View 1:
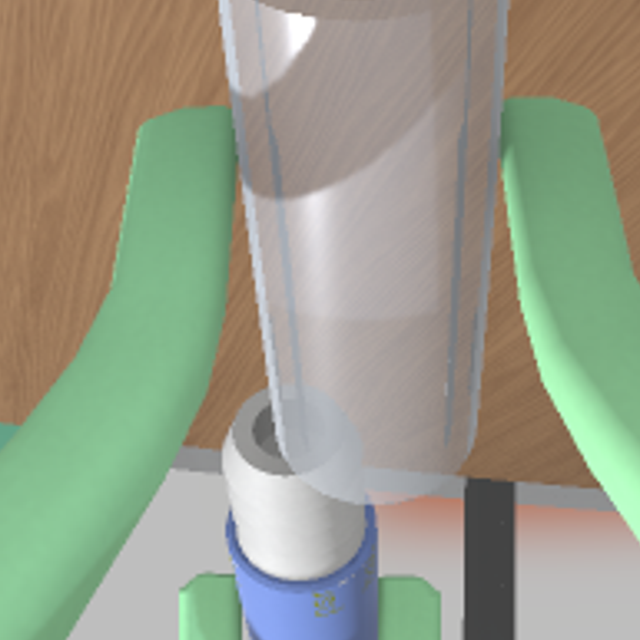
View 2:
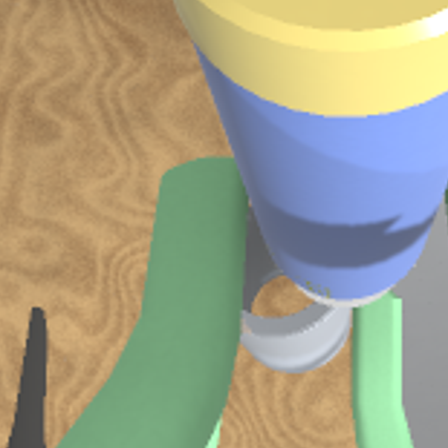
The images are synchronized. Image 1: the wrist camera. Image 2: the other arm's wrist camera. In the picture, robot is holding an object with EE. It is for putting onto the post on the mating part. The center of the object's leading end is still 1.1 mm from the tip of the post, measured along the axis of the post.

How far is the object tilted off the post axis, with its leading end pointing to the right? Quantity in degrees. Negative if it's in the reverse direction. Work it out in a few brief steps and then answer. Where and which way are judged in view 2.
Leading end at (272, 256)
50 mm back along its center line: (292, 312)
If it were straight, that would be at (292, 312)
The difference has a component of 0.0 px to the right
At about 6.0 px/mm, that's 0.0 / 6.0 = 0.0 mm
Its tail end leans asin(0.0 / 50) = 0° that way
Final answer: 0
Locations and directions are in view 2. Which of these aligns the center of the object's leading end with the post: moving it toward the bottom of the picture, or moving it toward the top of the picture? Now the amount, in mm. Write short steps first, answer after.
Leading end at (272, 256), post at (344, 253)
Gap along the axis ≈ 1.1 mm
Pushed straight on, it lands at (272, 254)
Its miss has a component of 1.2 px toward the bottom of the picture
Scale that way ≈ 8.24 px/mm
Offset = 1.2 / 8.24 = 0.1 mm
Final answer: up, 0.1 mm
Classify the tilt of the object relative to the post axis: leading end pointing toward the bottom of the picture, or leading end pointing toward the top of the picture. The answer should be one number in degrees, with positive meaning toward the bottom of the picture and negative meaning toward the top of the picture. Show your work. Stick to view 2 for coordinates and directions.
Leading end at (272, 256)
50 mm back along its center line: (292, 312)
If it were straight, that would be at (292, 312)
The difference has a component of 0.2 px toward the bottom of the picture
At about 5.92 px/mm, that's 0.2 / 5.92 = 0.0 mm
Its tail end leans asin(0.0 / 50) = 0° that way
Final answer: 0
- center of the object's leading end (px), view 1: (376, 421)
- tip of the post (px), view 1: (288, 428)
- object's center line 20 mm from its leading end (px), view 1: (372, 285)
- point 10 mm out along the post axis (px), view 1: (281, 366)
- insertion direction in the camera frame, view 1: [0.04, 0.66, 0.75]
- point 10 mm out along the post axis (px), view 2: (344, 268)
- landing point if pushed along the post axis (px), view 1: (376, 428)
